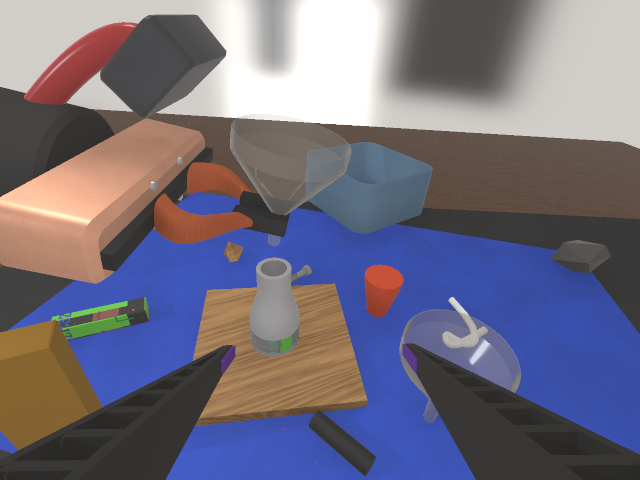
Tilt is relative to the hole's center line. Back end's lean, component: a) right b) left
a
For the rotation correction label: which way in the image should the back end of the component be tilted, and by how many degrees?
Left, 9°
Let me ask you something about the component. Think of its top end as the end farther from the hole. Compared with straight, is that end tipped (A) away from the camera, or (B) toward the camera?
B
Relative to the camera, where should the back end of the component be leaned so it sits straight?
Away from the camera
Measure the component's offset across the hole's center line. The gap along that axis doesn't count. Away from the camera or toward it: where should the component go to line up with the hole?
Away from it
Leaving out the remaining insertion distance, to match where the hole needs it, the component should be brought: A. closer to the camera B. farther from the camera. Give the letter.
B
